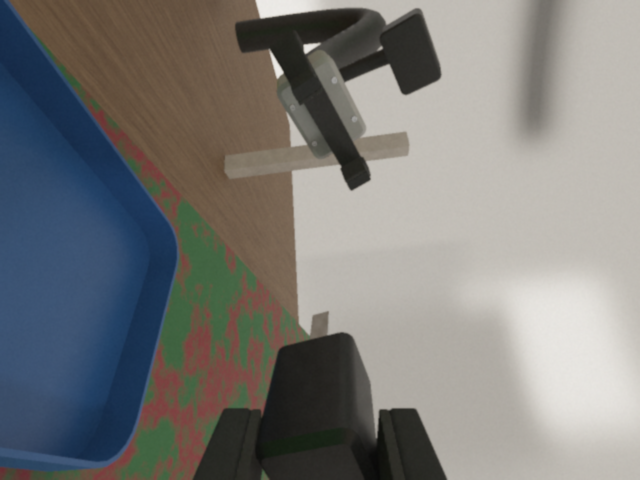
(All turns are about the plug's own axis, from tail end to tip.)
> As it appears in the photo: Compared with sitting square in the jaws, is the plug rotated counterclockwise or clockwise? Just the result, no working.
counterclockwise

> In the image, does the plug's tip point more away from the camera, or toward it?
away
